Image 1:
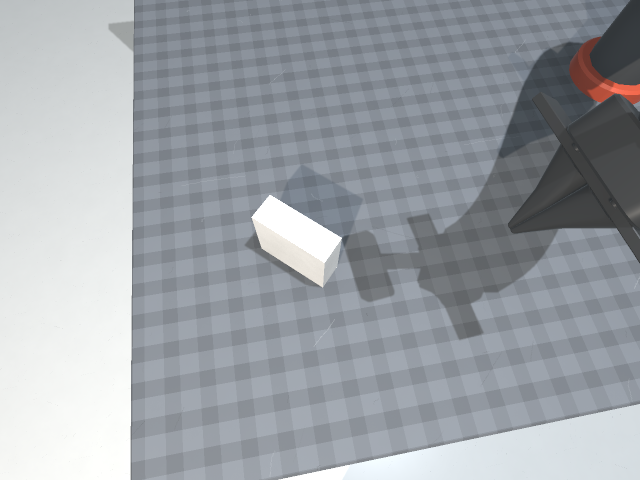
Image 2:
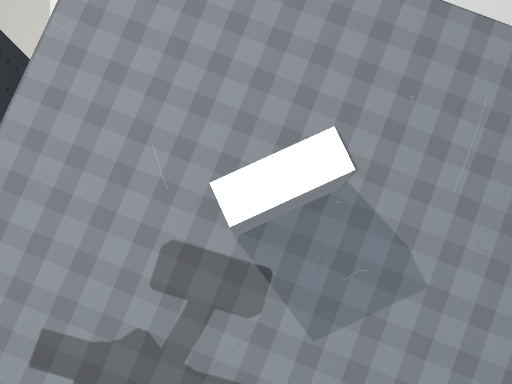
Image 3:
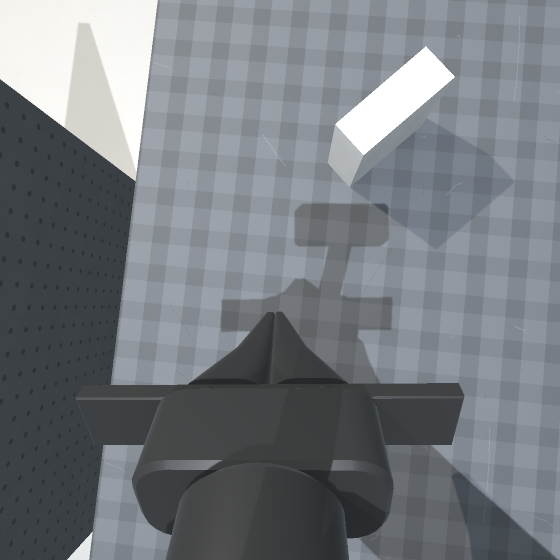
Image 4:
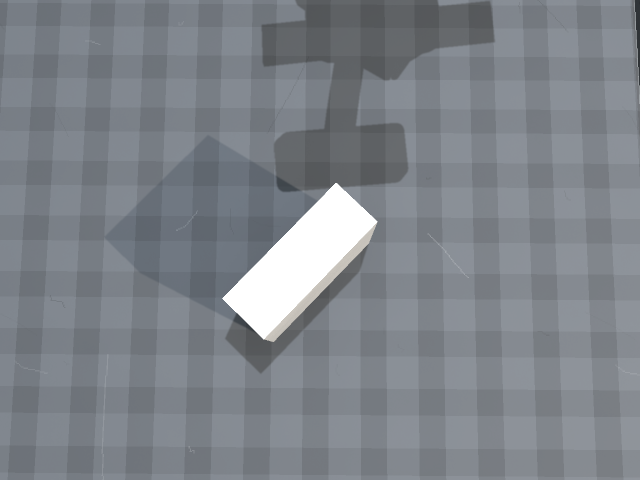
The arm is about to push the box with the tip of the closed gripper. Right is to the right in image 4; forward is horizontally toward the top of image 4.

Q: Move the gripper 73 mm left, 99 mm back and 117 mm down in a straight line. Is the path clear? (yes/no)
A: yes
